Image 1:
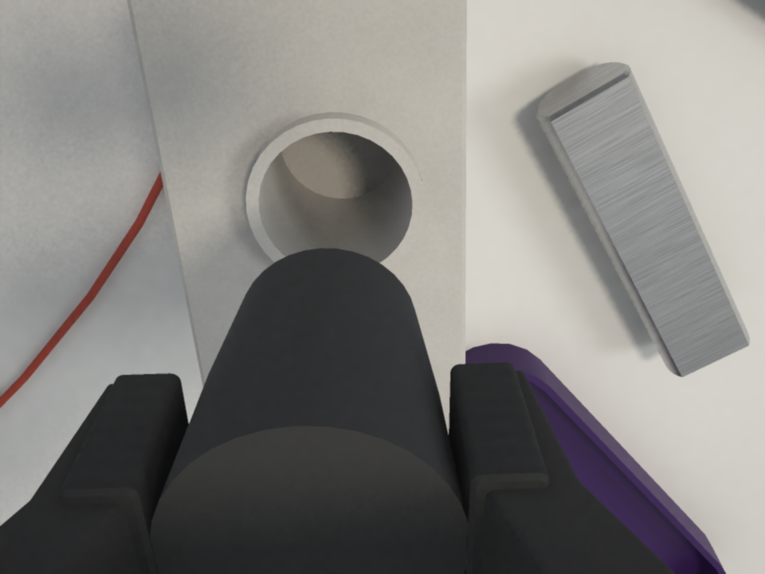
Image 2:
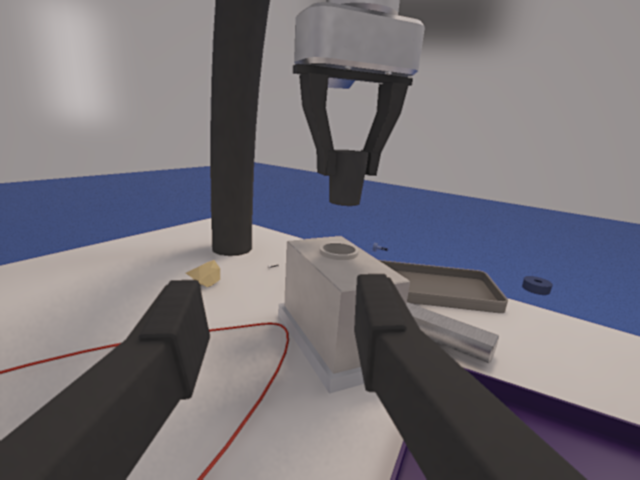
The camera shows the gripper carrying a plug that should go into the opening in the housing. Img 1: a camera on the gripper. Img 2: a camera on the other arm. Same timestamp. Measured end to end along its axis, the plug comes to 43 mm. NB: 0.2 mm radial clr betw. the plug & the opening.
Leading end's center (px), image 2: (344, 202)

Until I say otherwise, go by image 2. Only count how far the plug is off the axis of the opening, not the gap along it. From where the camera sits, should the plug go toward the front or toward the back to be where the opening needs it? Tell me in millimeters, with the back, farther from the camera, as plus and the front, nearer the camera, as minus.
+2 mm

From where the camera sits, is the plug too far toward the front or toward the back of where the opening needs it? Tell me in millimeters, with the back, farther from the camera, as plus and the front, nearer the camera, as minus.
-2 mm
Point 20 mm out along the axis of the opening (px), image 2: (341, 227)
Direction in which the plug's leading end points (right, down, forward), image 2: [-0.06, 0.94, 0.33]
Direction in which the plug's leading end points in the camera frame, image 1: [-0.03, -0.48, 0.88]
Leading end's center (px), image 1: (328, 328)
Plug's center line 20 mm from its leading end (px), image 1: (322, 409)
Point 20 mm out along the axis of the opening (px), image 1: (332, 249)
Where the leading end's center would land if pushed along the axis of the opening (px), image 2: (340, 249)
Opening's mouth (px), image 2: (339, 248)

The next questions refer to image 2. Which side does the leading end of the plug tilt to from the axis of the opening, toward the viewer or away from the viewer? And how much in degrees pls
0°
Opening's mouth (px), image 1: (335, 206)
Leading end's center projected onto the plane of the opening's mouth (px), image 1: (337, 216)
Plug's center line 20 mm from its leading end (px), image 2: (346, 179)
